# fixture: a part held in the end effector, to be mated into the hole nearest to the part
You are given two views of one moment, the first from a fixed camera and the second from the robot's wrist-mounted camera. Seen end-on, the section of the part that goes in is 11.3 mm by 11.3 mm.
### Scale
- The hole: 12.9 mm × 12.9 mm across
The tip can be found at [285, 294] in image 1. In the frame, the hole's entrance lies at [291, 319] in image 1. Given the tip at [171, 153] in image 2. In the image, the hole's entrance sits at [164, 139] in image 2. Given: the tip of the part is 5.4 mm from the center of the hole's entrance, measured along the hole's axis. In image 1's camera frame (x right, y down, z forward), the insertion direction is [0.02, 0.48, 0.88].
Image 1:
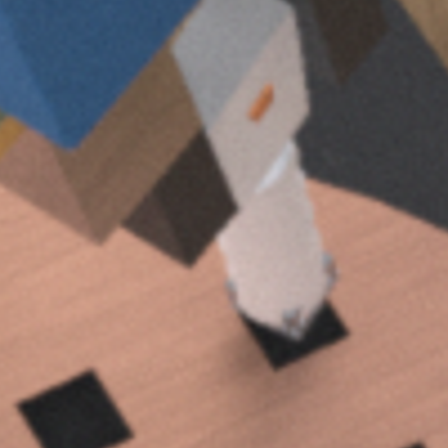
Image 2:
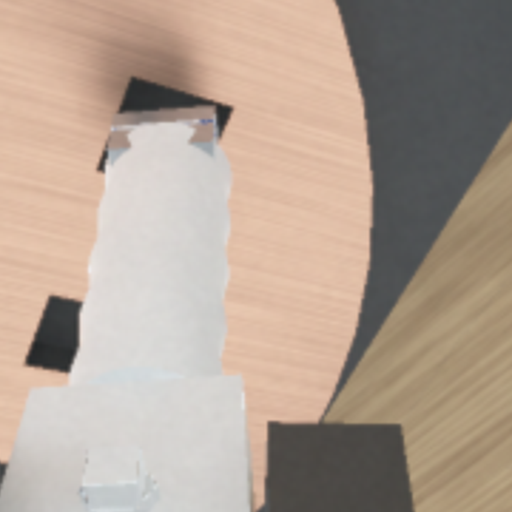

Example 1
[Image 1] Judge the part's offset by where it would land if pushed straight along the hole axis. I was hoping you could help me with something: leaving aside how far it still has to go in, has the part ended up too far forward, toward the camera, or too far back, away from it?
back

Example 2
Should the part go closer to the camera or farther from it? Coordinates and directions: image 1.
Closer

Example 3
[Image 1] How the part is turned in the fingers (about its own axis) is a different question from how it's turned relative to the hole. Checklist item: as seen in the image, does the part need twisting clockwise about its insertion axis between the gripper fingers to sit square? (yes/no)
Yes

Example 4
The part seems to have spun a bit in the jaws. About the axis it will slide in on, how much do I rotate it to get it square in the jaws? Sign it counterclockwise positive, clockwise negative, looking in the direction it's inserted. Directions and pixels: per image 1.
-6°

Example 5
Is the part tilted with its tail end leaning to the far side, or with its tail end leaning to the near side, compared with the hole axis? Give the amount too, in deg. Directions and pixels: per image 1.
near side, 7°

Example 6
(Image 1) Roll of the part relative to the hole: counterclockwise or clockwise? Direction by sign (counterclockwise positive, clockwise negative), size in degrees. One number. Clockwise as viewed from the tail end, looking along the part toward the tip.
28

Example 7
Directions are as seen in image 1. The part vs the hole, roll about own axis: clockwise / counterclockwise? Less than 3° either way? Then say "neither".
counterclockwise

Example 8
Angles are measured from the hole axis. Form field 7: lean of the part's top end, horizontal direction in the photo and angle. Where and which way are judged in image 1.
Left, 10°

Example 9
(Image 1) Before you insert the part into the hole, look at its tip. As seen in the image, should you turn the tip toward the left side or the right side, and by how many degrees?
The left side, 10 degrees

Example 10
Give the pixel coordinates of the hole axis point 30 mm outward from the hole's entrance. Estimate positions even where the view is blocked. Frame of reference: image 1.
[305, 211]

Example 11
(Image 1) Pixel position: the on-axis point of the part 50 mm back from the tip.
[240, 140]

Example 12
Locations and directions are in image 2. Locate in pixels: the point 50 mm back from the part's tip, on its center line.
[141, 447]

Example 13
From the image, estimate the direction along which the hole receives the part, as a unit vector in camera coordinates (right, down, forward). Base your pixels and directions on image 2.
[-0.19, -0.77, 0.61]

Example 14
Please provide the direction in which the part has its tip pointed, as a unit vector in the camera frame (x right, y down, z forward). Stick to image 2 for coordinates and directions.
[0.00, -0.73, 0.69]

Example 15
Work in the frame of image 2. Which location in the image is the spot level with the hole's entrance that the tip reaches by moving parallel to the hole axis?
[164, 127]

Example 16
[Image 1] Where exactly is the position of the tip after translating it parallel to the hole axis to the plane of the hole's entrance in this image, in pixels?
[283, 313]
